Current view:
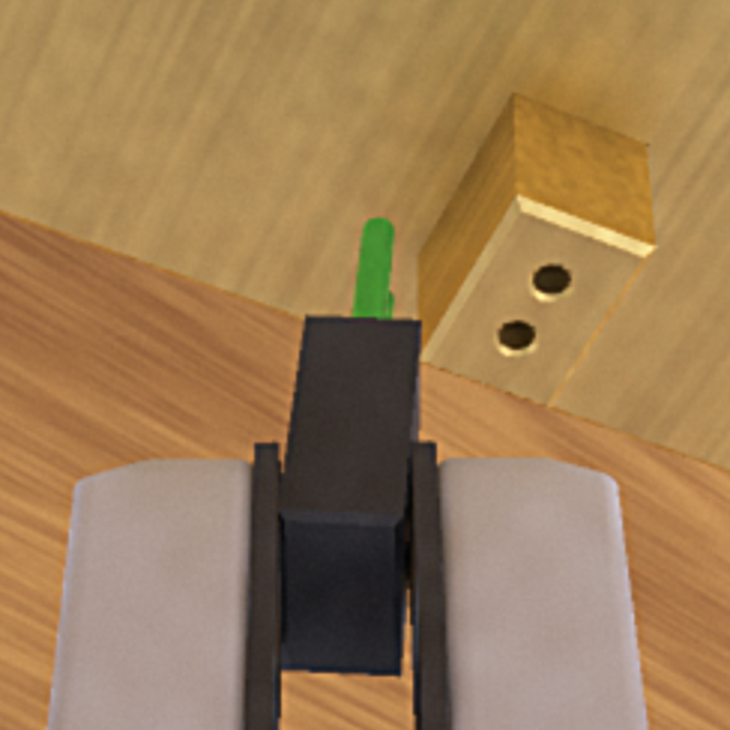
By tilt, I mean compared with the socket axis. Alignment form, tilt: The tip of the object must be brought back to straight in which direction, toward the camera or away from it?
The tip must be brought back 3° toward the camera.
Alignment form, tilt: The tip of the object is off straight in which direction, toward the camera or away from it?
The tip is off straight by 3° away from the camera.
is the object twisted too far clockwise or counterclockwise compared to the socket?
counterclockwise
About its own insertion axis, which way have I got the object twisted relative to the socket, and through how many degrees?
Counterclockwise, through 24 degrees.
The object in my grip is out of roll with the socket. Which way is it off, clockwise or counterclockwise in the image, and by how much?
Counterclockwise, by 24°.
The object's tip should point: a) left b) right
a
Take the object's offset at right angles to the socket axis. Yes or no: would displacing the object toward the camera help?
No
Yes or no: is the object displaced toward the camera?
Yes
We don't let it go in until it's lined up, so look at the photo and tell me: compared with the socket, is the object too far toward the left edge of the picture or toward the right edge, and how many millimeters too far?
Toward the left edge, 7 mm
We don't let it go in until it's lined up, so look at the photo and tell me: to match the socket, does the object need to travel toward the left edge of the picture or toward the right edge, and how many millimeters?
Toward the right edge, 7 mm
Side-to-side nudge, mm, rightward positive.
7 mm
